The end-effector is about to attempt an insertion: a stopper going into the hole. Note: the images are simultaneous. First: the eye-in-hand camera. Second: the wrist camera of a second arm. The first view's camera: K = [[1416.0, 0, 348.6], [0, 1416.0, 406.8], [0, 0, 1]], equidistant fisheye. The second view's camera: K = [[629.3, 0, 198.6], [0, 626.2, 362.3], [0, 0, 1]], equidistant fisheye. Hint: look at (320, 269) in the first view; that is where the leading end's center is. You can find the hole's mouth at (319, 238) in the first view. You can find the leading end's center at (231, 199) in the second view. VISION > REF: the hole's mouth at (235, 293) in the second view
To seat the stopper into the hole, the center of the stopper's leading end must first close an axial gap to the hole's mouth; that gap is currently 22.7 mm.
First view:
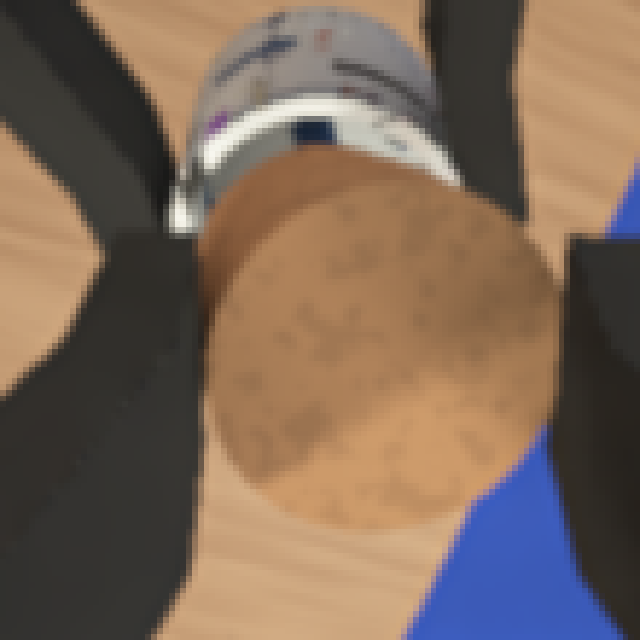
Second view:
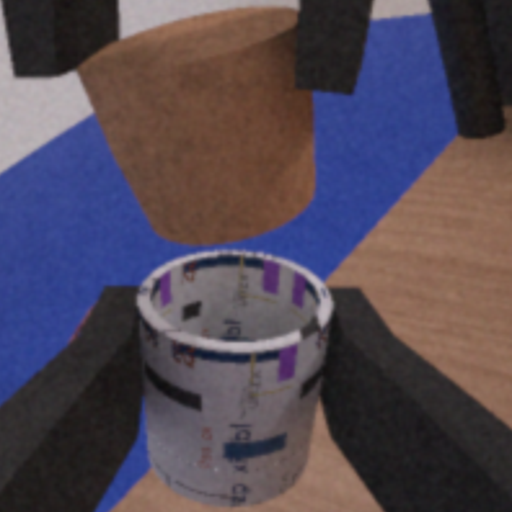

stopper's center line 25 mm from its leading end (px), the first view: (379, 348)
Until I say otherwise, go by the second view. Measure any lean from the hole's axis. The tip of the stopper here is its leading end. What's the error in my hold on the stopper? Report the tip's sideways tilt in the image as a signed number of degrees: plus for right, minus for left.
14°
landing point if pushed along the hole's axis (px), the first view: (319, 190)
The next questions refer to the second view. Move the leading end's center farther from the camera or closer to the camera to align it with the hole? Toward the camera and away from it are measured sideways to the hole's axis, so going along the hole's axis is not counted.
farther
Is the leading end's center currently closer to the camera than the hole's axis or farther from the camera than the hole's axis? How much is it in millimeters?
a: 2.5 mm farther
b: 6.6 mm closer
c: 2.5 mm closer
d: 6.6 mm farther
b
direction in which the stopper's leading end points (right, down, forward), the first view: [-0.24, -0.39, 0.89]
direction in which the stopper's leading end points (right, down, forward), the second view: [0.25, 0.72, 0.64]
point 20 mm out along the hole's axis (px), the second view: (238, 200)
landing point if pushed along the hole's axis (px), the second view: (227, 311)
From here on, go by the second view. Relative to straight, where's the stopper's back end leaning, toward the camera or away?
It's leaning toward the camera.
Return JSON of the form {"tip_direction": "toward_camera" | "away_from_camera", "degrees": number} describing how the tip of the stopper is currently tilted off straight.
{"tip_direction": "away_from_camera", "degrees": 5}
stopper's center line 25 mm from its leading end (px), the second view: (194, 62)
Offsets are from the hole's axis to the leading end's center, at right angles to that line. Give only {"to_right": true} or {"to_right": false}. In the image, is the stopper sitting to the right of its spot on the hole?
{"to_right": false}
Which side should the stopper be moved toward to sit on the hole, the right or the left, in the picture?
right
